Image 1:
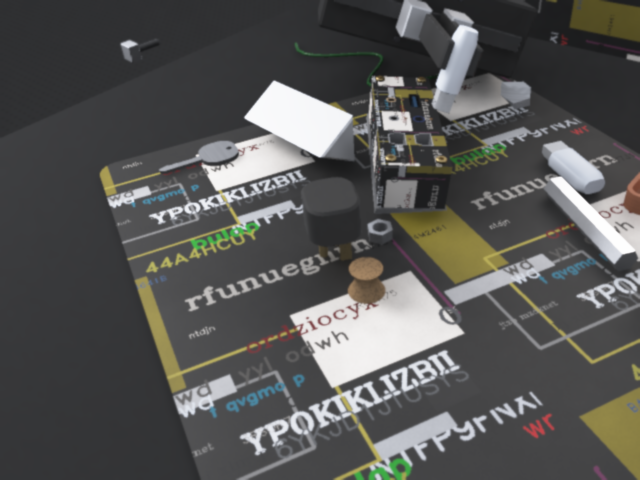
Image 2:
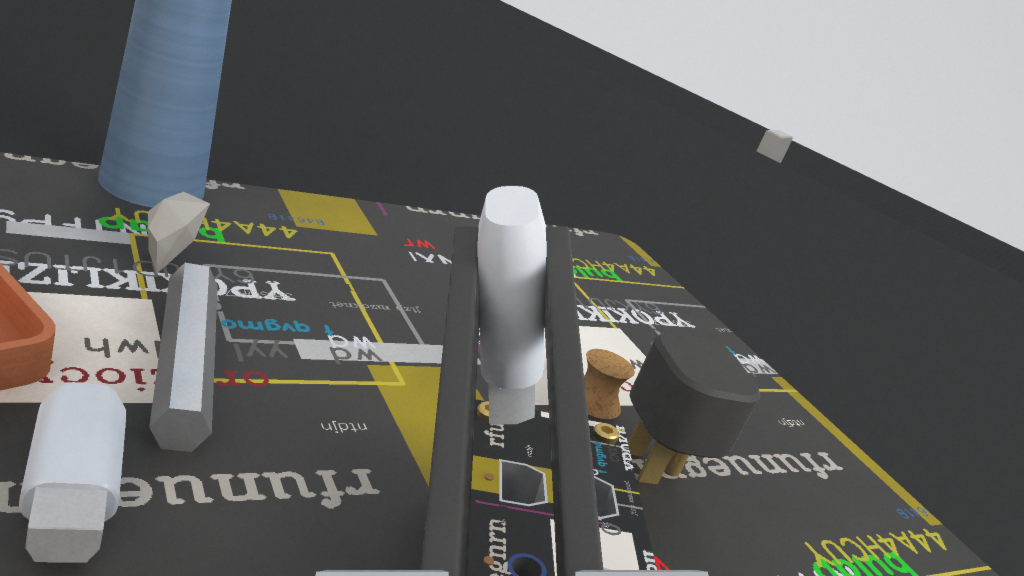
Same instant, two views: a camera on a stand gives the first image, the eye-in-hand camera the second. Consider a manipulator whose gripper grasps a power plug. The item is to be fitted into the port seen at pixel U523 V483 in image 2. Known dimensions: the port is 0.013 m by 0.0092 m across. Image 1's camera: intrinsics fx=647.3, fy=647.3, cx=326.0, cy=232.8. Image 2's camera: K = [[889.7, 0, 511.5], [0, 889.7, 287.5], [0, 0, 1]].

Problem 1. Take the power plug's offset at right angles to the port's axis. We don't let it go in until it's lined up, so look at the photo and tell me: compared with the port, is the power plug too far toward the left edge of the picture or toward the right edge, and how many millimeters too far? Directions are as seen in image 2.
Toward the left edge, 7 mm

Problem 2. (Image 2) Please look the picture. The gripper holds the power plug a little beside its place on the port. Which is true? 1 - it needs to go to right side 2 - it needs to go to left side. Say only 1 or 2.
1

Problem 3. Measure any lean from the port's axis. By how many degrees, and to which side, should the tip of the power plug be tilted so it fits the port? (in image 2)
11° to the left

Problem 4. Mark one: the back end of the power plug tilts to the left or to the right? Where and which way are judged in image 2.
left

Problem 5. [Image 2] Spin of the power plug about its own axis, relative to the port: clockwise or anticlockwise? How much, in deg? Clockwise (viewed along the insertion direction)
0 degrees

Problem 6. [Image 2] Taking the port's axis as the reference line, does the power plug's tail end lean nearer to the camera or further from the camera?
Nearer

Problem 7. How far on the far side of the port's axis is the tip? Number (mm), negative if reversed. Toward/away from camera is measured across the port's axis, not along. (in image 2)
-3

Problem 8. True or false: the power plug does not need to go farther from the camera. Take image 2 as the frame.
False
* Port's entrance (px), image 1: (423, 139)
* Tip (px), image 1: (440, 108)
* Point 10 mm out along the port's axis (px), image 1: (425, 124)
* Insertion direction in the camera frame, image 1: [-0.03, 0.78, 0.62]
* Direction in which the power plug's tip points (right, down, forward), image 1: [-0.26, 0.85, 0.46]
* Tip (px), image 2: (512, 403)
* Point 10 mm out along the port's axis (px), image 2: (534, 446)
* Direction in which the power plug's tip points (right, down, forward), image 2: [0.00, 0.82, 0.58]
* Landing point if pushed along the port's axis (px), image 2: (490, 481)
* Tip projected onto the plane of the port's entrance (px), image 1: (435, 138)

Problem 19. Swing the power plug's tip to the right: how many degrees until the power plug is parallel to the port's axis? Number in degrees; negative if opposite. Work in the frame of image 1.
11

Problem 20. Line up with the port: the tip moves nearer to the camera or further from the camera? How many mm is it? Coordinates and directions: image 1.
Nearer, 3 mm

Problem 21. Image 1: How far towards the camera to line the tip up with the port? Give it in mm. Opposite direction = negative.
3
